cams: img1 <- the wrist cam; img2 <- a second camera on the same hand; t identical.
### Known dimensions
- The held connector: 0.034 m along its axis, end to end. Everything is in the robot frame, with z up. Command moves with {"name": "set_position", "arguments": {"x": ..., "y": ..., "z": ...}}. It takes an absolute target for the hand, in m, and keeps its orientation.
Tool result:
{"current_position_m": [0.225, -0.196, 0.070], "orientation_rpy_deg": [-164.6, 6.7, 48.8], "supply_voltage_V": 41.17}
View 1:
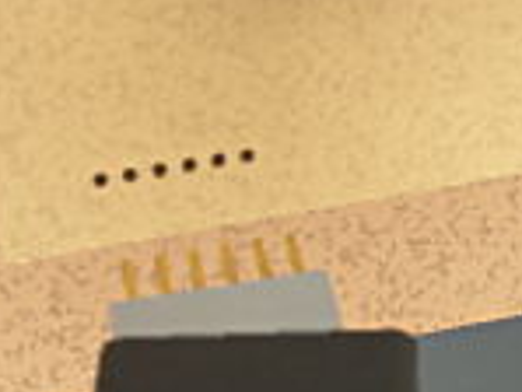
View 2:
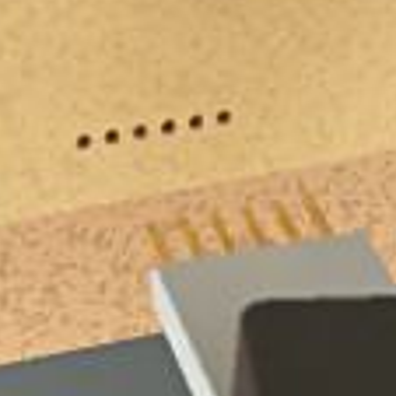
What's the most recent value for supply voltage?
41.17 V

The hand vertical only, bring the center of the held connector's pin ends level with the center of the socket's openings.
{"name": "set_position", "arguments": {"x": 0.225, "y": -0.196, "z": 0.054}}

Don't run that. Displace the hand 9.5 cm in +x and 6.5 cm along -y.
{"name": "set_position", "arguments": {"x": 0.320, "y": -0.261, "z": 0.070}}
